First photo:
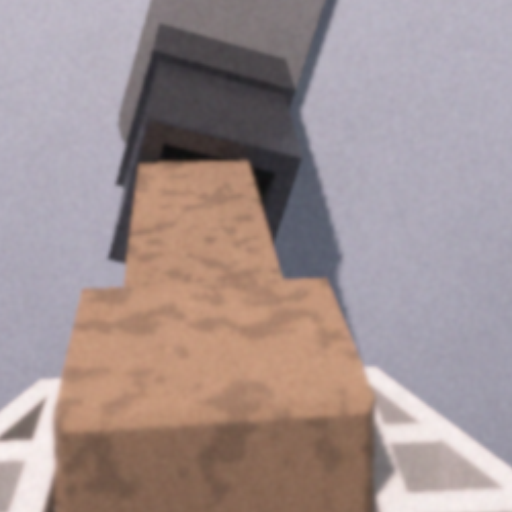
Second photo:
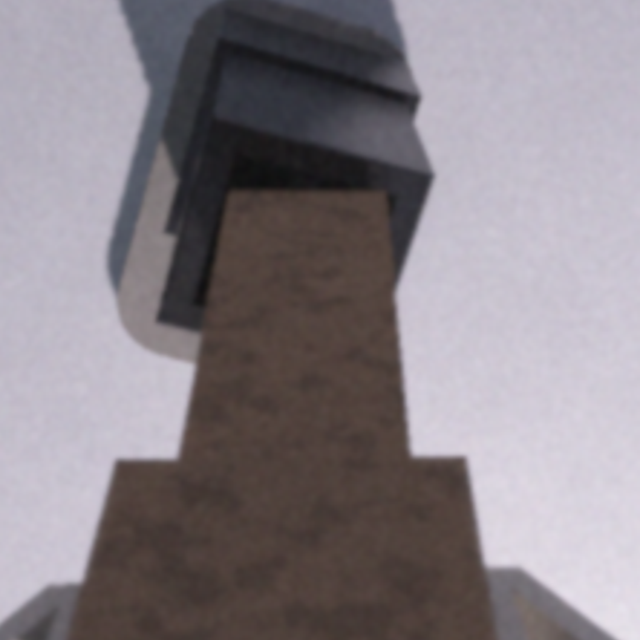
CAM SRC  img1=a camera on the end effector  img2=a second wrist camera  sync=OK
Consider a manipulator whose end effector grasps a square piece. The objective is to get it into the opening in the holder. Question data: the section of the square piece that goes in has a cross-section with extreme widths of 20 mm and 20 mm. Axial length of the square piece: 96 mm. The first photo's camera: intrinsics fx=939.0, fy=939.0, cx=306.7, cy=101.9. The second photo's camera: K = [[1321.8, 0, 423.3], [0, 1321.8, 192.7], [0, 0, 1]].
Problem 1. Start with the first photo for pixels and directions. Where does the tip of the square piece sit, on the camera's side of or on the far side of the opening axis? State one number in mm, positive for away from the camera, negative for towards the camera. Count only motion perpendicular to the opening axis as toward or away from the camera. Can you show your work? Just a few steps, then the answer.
The first photo: tip at (194, 213), opening at (204, 209)
The second photo: tip at (308, 261), opening at (294, 250)
Let g be the gap along the axis, d the offset away from the first photo's camera, and s the offset to the right in the first photo
s ≈ -1.8 mm
In the first photo it looks 0.6 mm out along the axis: 0.4 g + 0.92 d + 0.01 s = 0.6
In the second photo it looks 1.5 mm out along the axis: 0.33 g - 0.94 d - 0.04 s = 1.5
Solving: g = 2.8 mm, d = -0.5 mm
Answer: -0.5
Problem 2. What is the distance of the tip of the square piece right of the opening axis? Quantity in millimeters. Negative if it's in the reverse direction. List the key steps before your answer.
Tip at (194, 213), opening at (204, 209)
Gap along the axis ≈ 2.8 mm
Pushed straight in, it lands at (194, 207)
Its miss has a component of 9.6 px left
Scale that way ≈ 5.28 px/mm
Offset = 9.6 / 5.28 = 1.8 mm
Answer: -1.8
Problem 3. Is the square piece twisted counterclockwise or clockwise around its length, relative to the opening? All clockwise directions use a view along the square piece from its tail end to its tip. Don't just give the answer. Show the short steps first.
Across its tip, its midline runs from (140, 215) to (247, 211)
Matched to the opening, that would run from (142, 200) to (245, 225)
So it's rolled about 16° counterclockwise
Answer: Counterclockwise
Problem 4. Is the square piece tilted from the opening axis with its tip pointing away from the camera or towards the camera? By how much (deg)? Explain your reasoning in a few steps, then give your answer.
If it were straight, the square piece would be seen about 23° from end-on
It's seen about 18° from end-on
Its tail end leans 23 - 18 = 5° towards the camera, so its tip points away from the camera
Answer: Away, 5°
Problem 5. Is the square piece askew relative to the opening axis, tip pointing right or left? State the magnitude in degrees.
Left, 2°
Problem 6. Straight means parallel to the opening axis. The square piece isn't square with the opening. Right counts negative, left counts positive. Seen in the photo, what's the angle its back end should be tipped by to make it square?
2°
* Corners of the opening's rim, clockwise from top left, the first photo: (163, 142), (276, 172), (243, 273), (132, 247)
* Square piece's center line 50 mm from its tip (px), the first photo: (203, 329)
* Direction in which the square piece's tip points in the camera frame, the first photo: [-0.14, -0.20, 0.97]
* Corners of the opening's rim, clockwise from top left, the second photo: (235, 151), (397, 196), (349, 344), (191, 304)
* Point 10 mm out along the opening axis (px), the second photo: (294, 277)
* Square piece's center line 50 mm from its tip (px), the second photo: (298, 480)
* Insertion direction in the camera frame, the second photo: [-0.10, -0.29, 0.95]
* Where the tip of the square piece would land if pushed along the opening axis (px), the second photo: (307, 254)
